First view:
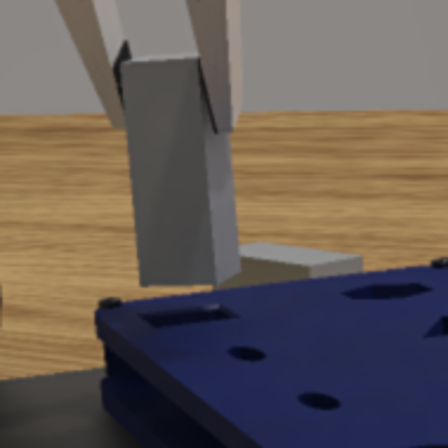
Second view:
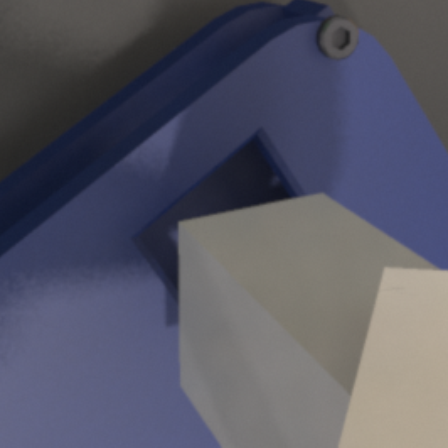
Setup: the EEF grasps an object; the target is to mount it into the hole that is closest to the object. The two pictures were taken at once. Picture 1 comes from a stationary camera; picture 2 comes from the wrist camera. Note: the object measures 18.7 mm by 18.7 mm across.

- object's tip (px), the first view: (191, 279)
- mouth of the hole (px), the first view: (188, 315)
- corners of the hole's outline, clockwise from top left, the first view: (140, 314), (217, 305), (237, 317), (157, 327)
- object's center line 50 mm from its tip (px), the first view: (172, 65)
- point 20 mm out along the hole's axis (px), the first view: (180, 231)
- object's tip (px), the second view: (254, 284)
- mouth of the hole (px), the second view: (239, 240)
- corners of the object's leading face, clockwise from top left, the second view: (178, 222), (322, 192), (324, 343), (179, 384)
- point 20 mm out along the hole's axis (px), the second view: (304, 298)
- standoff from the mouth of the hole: 9.0 mm
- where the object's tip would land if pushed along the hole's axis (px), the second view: (228, 259)
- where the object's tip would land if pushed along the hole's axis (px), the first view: (194, 316)

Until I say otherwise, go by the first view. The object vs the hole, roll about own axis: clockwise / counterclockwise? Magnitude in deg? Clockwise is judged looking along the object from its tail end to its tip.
clockwise, 32.2 degrees

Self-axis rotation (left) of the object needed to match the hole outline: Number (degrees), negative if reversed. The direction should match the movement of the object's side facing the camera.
-32.2

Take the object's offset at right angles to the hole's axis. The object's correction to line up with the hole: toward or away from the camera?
Away

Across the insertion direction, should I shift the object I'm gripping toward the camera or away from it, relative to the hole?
I should shift it away from the camera.

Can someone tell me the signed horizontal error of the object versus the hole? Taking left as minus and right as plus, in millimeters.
+1.4 mm

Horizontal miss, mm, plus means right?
1.4 mm

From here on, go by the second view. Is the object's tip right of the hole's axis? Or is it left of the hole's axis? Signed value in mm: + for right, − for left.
-1.6

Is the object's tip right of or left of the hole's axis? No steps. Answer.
left
